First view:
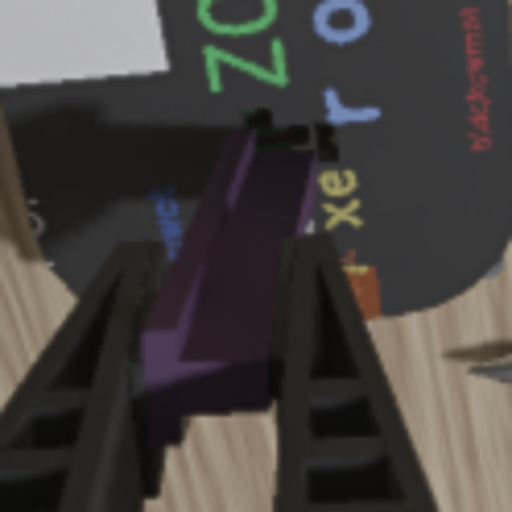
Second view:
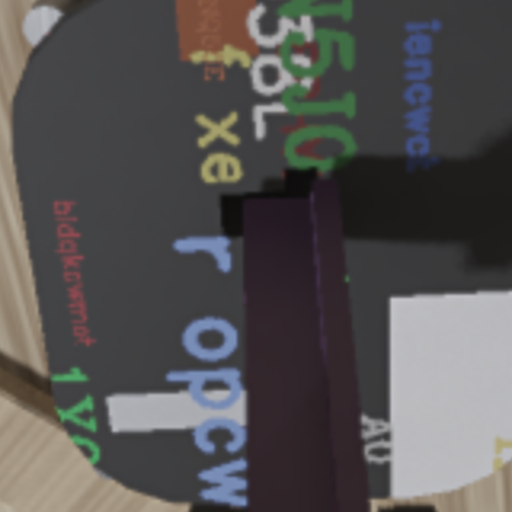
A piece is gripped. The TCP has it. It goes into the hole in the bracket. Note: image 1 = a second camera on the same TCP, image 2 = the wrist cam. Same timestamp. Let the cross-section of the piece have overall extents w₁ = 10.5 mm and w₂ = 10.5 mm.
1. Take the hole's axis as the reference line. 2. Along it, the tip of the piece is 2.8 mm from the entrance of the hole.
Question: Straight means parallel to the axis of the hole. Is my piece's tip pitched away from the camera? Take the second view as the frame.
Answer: No.
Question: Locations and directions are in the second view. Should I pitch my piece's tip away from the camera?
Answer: Yes.
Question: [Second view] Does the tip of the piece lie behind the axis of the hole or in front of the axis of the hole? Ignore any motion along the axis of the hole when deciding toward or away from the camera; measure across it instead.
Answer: In front
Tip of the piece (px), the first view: [274, 169]
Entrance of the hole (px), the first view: [291, 145]
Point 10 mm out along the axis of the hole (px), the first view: [287, 191]
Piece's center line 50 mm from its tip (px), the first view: [223, 334]
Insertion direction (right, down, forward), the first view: [-0.02, -0.44, 0.90]
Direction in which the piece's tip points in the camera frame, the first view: [0.01, -0.17, 0.99]
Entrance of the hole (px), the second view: [270, 213]
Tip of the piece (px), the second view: [289, 214]
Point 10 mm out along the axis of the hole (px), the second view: [271, 258]
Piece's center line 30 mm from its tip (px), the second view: [301, 438]
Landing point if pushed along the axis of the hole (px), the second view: [288, 202]
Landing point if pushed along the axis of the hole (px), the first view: [275, 156]
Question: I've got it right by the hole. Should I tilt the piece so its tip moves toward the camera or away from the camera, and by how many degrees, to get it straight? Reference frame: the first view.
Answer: Tip toward the camera, 16°
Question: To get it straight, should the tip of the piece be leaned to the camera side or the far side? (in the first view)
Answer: Lean it 16° to the camera side.
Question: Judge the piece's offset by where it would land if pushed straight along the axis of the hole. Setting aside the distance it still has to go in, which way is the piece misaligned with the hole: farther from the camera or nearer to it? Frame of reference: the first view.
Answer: Farther
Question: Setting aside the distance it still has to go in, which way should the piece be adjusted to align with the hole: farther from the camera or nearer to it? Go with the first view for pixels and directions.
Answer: Nearer
